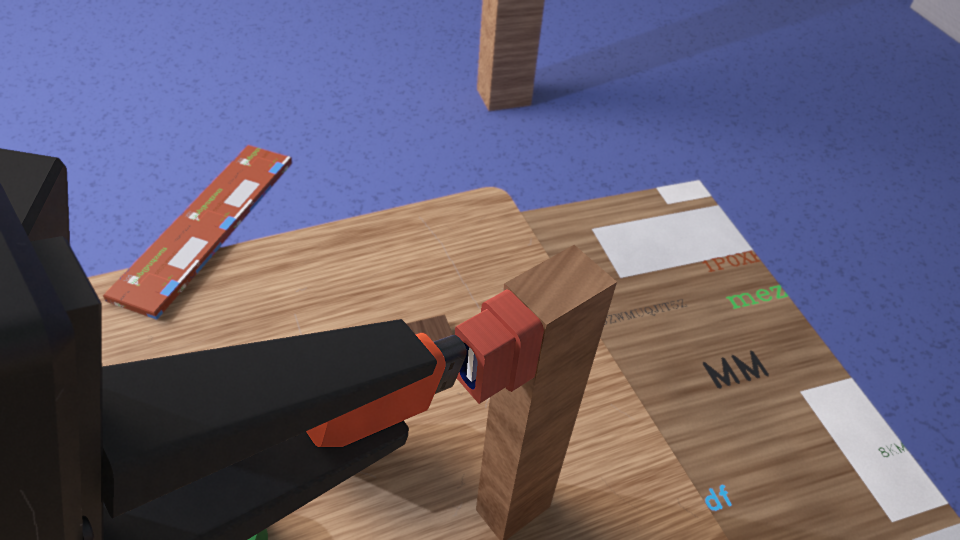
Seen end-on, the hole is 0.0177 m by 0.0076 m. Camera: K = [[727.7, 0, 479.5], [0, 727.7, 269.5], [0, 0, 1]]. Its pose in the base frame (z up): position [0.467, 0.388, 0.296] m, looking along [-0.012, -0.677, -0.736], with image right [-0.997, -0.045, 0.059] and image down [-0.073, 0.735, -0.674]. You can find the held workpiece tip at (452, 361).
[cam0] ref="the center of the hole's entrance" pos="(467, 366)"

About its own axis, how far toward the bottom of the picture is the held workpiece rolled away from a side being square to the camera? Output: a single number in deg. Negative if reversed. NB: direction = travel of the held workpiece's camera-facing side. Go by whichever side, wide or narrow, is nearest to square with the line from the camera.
-32
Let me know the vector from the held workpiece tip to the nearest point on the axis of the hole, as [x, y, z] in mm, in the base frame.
[-1.4, 1.6, -3.0]
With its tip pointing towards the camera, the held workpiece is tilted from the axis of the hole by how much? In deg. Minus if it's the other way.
-15
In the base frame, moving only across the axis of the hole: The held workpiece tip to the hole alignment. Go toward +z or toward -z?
-z
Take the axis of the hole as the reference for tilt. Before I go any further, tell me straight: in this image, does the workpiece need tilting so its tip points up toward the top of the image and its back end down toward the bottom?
Yes
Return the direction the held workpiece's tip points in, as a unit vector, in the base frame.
[-0.72, -0.63, -0.29]
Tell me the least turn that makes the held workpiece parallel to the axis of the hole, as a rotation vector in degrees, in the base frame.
[-11, 13, 0]
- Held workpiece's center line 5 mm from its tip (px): (437, 366)
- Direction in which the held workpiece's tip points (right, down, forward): [0.73, -0.21, 0.64]
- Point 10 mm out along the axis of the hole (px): (438, 384)
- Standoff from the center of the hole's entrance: 3.8 mm
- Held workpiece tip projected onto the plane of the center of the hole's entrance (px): (463, 354)
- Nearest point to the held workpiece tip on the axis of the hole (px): (456, 373)
